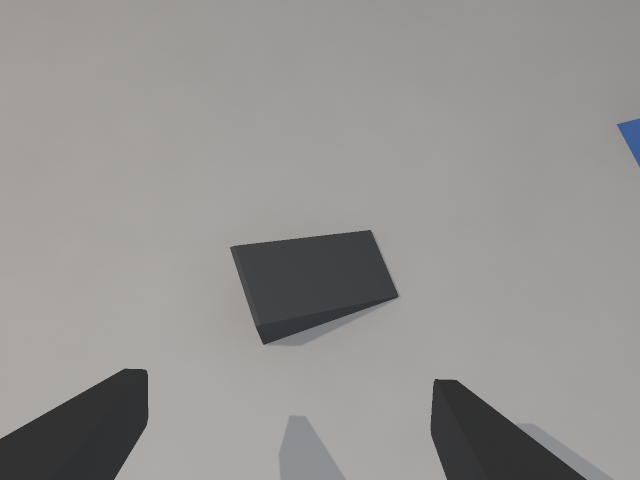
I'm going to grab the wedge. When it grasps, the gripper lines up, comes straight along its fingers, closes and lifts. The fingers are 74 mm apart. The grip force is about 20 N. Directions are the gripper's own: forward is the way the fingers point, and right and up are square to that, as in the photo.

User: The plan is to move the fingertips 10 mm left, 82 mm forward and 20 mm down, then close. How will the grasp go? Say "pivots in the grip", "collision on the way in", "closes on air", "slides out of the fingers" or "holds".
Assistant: closes on air
